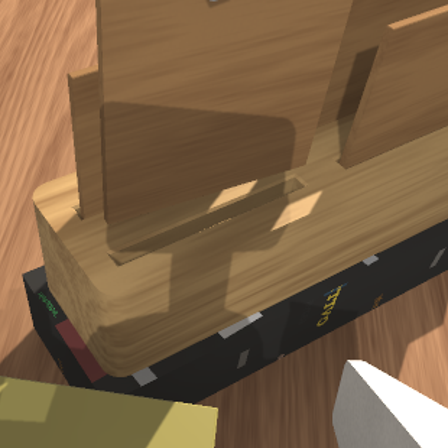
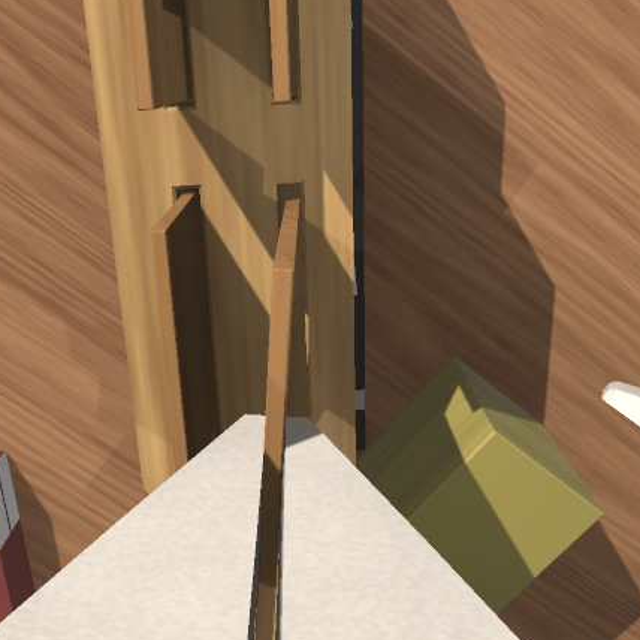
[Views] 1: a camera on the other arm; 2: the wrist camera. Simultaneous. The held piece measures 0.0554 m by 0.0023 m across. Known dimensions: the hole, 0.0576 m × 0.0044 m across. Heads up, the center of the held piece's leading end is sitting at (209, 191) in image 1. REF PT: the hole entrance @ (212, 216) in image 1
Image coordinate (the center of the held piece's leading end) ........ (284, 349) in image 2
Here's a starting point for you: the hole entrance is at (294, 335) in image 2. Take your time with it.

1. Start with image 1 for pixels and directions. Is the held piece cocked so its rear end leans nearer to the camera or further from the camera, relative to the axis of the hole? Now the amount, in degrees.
1 degree further
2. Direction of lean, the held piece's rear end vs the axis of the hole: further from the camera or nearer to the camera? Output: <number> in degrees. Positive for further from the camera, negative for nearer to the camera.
1
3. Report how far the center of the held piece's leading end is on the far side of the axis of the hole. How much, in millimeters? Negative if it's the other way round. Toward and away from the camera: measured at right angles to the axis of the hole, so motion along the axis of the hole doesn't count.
1.1
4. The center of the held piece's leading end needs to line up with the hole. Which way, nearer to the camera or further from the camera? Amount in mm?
1.1 mm nearer
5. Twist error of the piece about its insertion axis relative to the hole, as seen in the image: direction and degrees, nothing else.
clockwise 5°
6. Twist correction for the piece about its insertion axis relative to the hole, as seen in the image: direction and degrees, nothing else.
counterclockwise 5°
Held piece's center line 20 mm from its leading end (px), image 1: (219, 117)
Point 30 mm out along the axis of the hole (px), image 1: (227, 109)
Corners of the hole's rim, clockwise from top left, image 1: (109, 252), (295, 175), (305, 184), (118, 264)
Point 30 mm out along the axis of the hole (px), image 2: (294, 390)
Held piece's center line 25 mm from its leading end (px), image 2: (280, 395)
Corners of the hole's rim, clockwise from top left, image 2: (276, 184), (300, 183), (310, 466), (289, 467)
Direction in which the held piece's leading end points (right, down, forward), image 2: [0.06, -0.37, 0.93]
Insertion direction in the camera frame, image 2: [0.04, -0.39, 0.92]
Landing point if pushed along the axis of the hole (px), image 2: (285, 338)
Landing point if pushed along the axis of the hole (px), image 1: (206, 213)
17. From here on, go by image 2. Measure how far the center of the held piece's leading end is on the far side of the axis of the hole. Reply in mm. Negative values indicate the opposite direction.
0.7
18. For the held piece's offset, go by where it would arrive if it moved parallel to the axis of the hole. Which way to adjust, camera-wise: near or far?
Near.
